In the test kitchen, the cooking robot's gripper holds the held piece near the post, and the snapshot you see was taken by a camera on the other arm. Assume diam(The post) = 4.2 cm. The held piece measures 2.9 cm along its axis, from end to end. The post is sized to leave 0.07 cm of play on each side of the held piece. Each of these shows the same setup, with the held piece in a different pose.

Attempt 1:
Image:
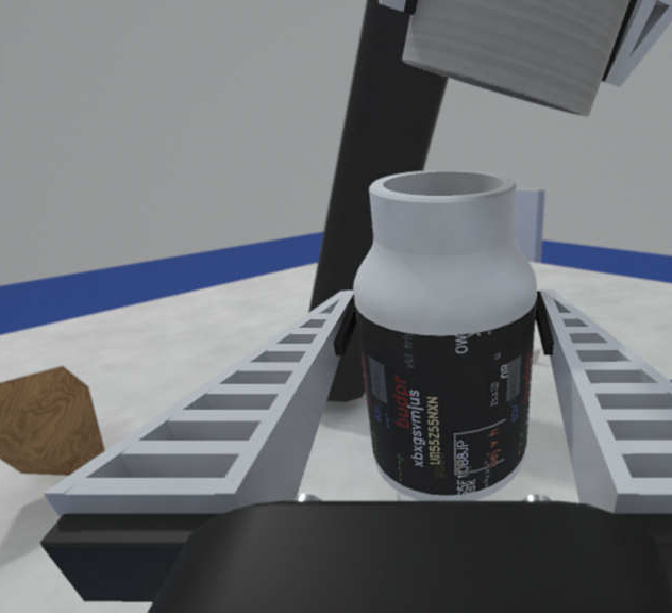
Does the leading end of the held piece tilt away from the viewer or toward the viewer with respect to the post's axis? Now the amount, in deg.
toward, 2 degrees
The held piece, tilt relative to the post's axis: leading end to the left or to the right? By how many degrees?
left, 16 degrees
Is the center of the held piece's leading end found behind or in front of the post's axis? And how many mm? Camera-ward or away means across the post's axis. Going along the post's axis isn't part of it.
in front, 10.7 mm
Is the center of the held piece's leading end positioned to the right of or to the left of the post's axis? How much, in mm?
right, 14.0 mm
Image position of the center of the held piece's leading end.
(496, 89)
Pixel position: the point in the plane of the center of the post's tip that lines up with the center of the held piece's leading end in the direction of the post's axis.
(494, 190)

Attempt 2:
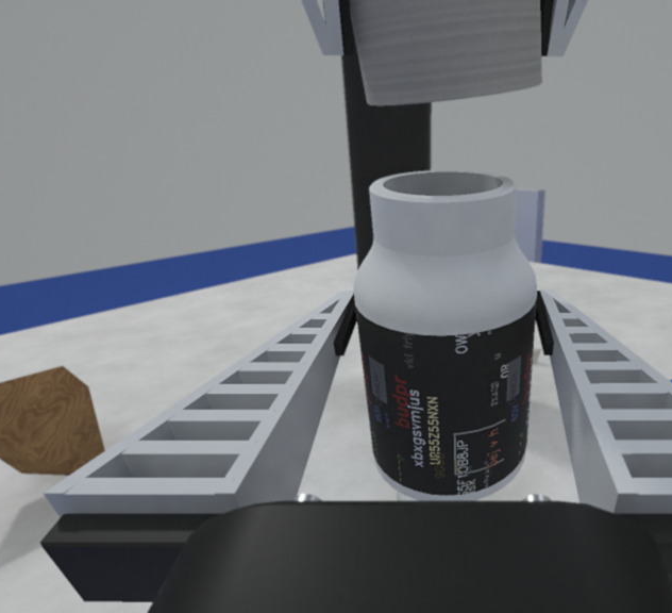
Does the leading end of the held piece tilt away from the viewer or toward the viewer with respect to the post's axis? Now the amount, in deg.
away, 2 degrees
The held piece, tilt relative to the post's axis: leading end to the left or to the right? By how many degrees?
right, 6 degrees
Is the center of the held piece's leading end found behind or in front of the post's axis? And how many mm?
behind, 1.5 mm
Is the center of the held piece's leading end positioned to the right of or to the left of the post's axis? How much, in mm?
right, 3.5 mm
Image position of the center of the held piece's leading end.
(454, 93)
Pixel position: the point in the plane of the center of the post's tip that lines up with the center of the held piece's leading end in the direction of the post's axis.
(455, 181)

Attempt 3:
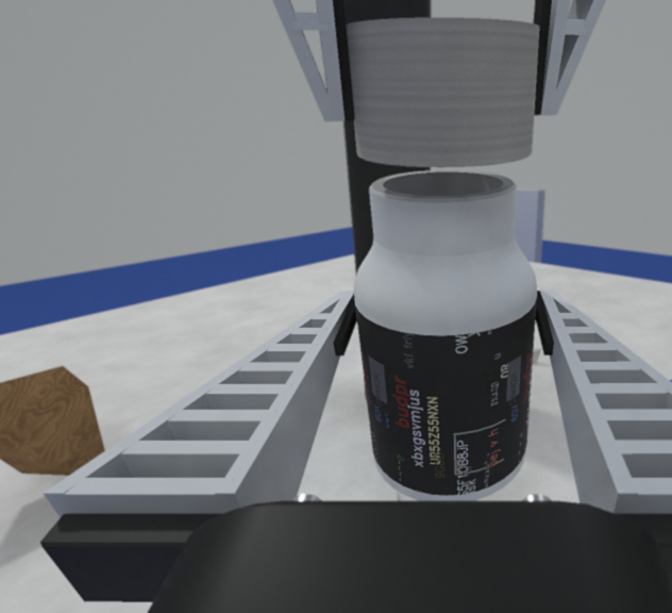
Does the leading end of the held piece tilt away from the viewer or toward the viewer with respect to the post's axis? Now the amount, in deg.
0 degrees
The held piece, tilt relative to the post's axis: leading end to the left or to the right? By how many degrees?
0 degrees
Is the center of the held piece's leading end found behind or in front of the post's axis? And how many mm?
in front, 4.3 mm
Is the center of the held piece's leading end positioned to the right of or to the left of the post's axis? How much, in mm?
right, 0.7 mm
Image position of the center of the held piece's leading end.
(445, 152)
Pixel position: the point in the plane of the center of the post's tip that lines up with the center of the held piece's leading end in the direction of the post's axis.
(445, 185)

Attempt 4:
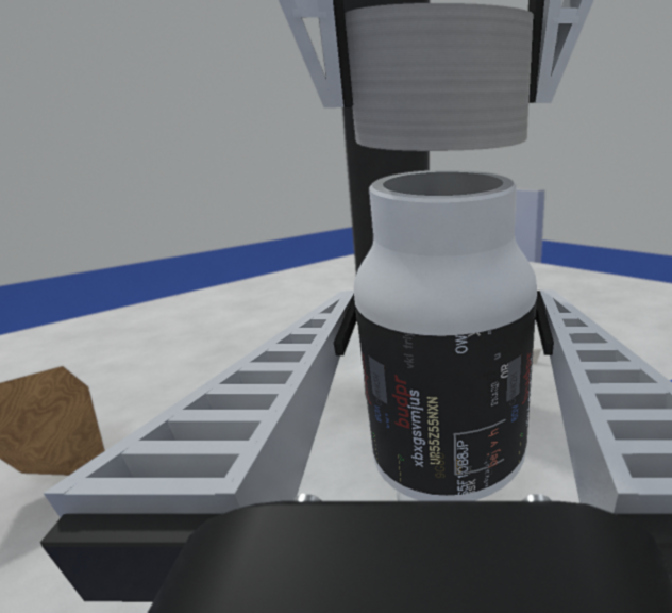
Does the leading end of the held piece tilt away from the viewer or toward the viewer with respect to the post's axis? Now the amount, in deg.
0 degrees
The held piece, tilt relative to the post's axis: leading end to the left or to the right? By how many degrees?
0 degrees
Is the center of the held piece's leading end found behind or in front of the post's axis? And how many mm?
0.0 mm
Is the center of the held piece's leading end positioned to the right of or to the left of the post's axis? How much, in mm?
0.0 mm
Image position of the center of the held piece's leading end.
(442, 139)
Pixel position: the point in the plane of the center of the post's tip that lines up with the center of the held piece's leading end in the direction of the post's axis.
(443, 182)

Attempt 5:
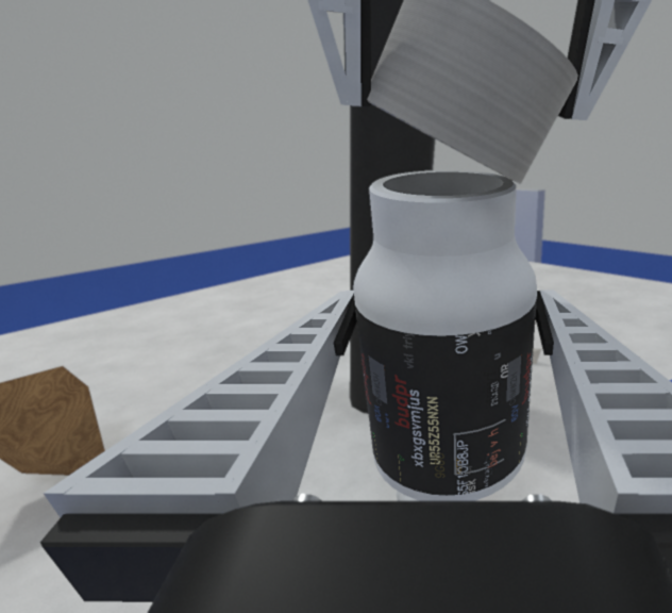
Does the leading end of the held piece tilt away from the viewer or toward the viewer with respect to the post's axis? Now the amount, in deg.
toward, 6 degrees
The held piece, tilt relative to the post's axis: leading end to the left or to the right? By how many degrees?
left, 28 degrees
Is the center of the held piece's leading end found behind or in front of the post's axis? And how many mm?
in front, 3.8 mm
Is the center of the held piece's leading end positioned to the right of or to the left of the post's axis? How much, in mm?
right, 0.7 mm
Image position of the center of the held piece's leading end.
(444, 143)
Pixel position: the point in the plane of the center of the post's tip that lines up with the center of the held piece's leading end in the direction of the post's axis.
(445, 185)

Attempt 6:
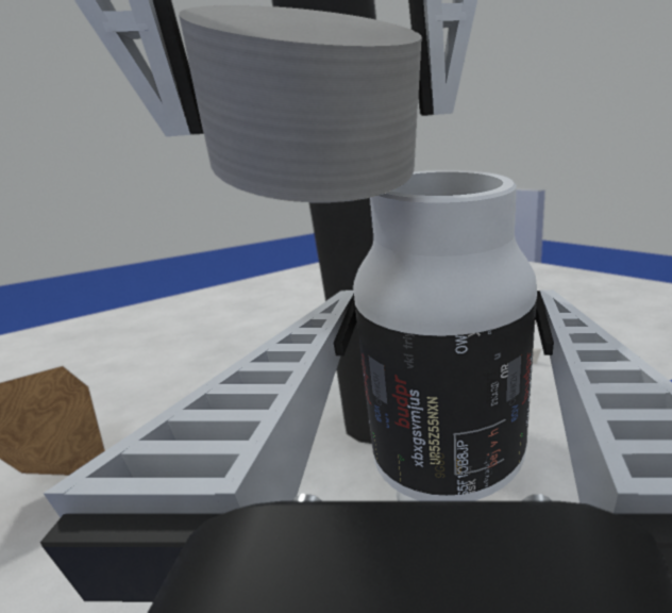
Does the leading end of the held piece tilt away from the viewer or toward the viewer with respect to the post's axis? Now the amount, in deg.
away, 12 degrees
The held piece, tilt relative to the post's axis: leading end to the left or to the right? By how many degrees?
left, 5 degrees
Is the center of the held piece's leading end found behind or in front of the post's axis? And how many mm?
in front, 13.9 mm
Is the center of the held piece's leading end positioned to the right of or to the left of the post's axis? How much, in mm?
left, 32.0 mm
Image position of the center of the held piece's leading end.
(317, 161)
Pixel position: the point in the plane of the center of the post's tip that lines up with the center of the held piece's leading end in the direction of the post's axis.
(323, 198)
